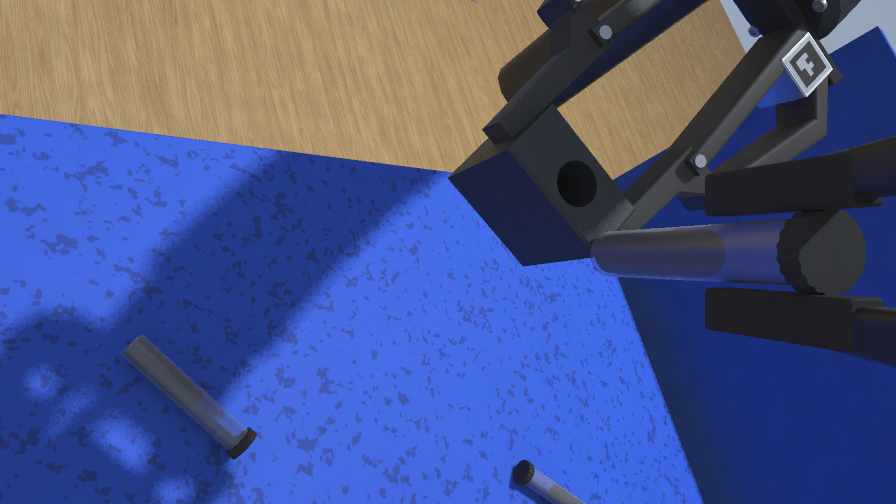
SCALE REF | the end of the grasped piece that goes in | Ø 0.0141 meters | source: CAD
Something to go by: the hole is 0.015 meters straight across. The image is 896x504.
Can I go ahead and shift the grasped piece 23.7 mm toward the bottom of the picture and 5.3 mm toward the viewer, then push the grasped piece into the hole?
No. That move goes the wrong way. Swing the grasped piece's rear end 3° toward the top of the picture and 7° away from the viewer, pivoting on its tip. Shift the grasped piece 23.7 mm toward the top of the picture and 5.3 mm toward the viewer. Then push it straight in.
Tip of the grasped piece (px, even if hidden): (608, 254)
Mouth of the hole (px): (577, 183)
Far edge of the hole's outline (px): (596, 180)
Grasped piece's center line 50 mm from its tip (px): (720, 252)
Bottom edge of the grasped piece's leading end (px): (612, 273)
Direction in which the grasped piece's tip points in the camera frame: [-0.31, 0.01, 0.95]
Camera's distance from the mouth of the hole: 20.8 cm

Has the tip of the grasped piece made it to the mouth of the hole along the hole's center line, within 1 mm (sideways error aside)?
Yes
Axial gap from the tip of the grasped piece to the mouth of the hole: 0.9 mm
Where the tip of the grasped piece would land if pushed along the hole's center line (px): (606, 254)
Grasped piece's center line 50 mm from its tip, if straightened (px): (736, 237)
